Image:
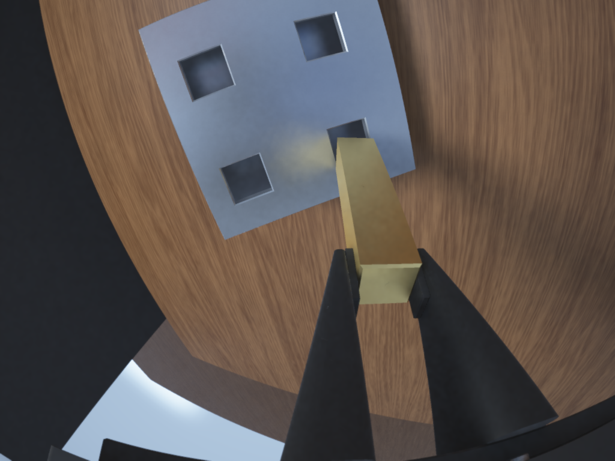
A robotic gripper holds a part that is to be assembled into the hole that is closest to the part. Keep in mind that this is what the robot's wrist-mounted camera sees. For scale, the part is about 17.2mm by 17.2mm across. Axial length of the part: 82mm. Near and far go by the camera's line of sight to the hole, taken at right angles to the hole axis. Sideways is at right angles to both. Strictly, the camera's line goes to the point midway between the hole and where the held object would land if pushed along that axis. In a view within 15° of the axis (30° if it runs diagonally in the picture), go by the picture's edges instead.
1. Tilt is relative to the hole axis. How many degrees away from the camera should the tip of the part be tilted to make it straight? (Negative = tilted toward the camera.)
-4°
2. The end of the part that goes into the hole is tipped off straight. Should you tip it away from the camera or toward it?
toward
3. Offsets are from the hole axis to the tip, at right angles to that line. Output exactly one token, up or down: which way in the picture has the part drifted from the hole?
down
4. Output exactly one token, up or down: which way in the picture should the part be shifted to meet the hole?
up
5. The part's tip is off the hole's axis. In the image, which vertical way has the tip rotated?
Up
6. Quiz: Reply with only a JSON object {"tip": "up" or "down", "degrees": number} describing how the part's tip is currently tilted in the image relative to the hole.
{"tip": "up", "degrees": 18}
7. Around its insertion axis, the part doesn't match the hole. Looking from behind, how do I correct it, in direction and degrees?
Counter-clockwise by 15°
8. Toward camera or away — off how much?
2.0 mm away from the camera.
